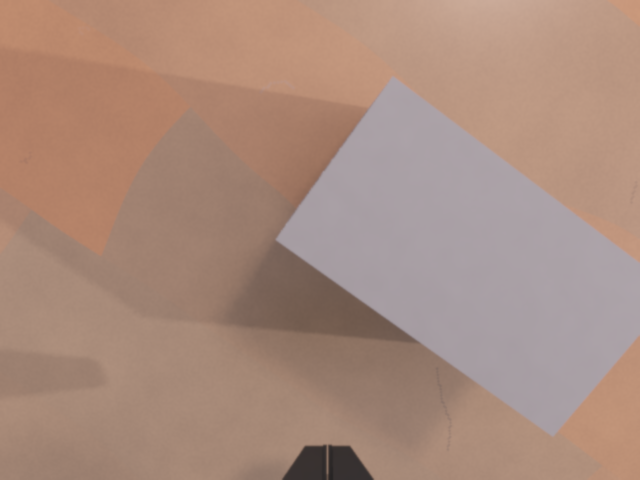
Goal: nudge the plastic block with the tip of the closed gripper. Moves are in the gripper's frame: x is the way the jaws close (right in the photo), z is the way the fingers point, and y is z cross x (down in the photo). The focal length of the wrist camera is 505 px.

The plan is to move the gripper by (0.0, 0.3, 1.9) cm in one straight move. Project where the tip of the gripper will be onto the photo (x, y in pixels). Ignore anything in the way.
(326, 413)

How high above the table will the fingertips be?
1.3 cm

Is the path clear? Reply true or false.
true
